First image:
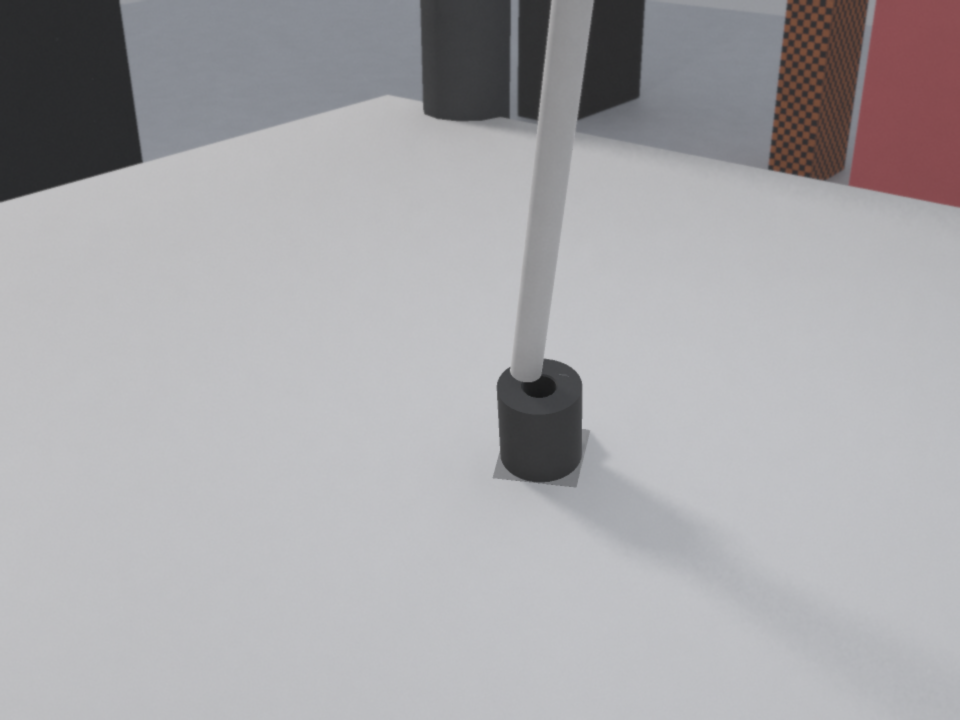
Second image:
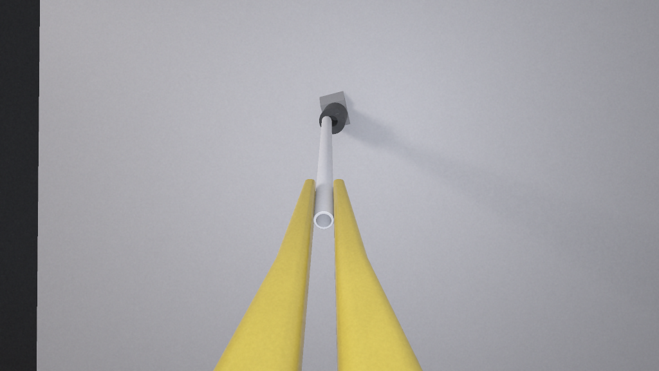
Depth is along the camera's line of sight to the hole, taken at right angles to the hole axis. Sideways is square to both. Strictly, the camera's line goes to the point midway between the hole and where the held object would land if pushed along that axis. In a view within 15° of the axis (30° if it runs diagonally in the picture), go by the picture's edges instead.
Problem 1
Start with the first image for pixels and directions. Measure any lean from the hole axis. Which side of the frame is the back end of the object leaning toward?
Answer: Right

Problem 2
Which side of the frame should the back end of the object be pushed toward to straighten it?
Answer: Left

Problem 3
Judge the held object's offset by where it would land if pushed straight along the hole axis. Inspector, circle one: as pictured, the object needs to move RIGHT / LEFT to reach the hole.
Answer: Right

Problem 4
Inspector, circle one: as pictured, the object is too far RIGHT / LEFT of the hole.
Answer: Left

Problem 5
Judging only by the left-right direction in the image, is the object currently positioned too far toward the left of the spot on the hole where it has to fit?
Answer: Yes

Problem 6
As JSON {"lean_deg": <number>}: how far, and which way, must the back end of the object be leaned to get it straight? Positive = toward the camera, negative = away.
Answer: {"lean_deg": -3.4}

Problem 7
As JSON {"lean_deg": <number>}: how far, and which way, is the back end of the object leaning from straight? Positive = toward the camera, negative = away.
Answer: {"lean_deg": 3.4}

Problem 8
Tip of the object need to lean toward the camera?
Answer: Yes

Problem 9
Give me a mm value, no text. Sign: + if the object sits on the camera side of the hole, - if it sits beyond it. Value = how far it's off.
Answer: -2

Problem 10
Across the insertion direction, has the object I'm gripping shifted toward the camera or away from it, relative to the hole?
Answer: It has shifted away from the camera.

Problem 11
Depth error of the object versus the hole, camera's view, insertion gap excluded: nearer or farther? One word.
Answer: farther
